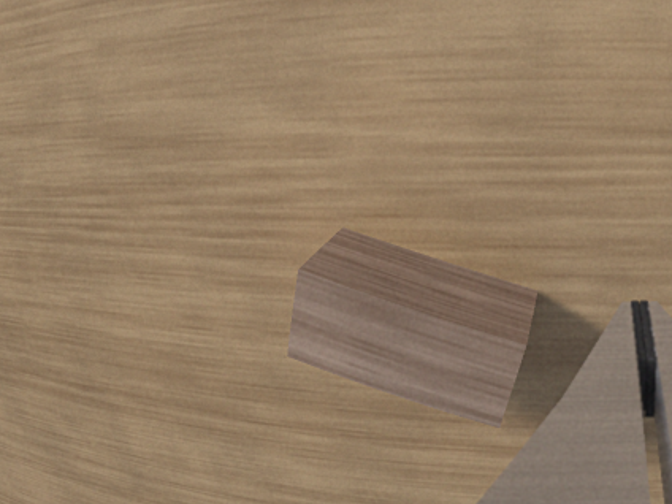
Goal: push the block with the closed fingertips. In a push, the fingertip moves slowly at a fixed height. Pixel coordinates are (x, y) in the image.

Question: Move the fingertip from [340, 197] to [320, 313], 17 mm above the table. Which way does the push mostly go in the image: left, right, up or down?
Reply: down

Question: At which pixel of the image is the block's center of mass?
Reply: [414, 323]

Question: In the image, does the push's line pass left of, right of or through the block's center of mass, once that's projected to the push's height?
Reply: Left of it

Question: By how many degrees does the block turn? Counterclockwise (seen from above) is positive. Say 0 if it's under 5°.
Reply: 40
